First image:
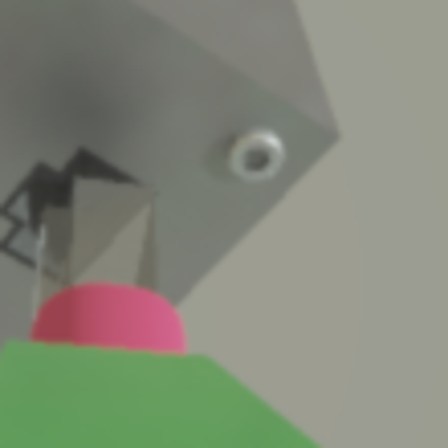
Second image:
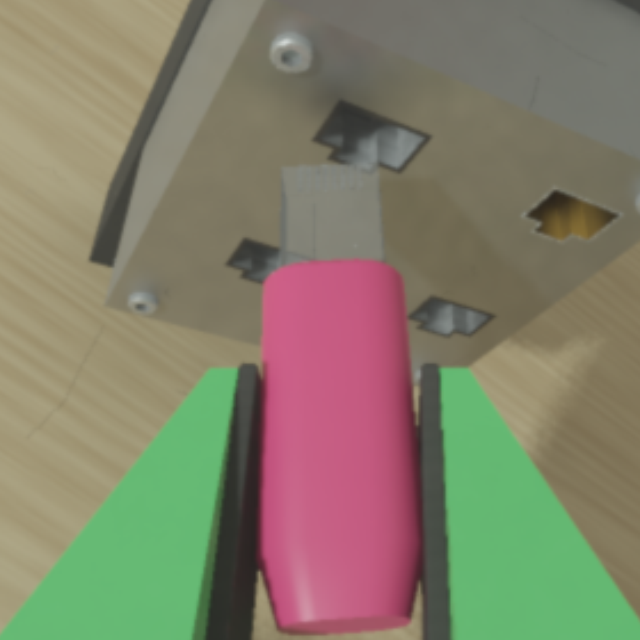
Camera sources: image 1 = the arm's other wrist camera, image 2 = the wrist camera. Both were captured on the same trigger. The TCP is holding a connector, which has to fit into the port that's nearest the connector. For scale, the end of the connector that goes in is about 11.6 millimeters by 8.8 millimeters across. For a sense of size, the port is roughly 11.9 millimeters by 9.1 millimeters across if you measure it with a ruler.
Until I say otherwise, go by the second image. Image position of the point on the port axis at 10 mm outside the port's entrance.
(370, 196)
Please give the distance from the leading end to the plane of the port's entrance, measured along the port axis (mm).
8.7
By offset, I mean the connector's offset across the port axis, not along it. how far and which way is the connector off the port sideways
5.0 mm left
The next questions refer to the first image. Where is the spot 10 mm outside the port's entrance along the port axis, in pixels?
(78, 286)
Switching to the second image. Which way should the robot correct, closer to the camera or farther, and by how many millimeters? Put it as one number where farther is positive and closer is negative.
+1.4 mm
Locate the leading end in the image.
(331, 180)
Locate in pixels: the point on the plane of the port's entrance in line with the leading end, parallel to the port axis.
(334, 129)
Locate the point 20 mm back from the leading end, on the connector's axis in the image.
(335, 324)
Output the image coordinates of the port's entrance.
(371, 138)
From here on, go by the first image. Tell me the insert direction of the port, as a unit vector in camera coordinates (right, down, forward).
[0.01, -0.61, 0.79]
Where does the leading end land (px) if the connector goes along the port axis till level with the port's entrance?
(100, 177)
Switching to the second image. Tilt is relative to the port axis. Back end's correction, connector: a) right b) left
b
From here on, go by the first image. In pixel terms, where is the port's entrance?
(74, 220)
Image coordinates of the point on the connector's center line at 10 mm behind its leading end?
(103, 312)
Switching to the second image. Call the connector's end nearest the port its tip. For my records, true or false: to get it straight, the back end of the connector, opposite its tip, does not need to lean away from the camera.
True
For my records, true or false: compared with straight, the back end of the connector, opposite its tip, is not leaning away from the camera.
False
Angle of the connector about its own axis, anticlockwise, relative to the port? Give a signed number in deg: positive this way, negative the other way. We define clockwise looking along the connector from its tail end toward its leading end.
29
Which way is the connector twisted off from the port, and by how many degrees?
Counterclockwise, 29°
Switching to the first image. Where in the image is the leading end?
(105, 234)
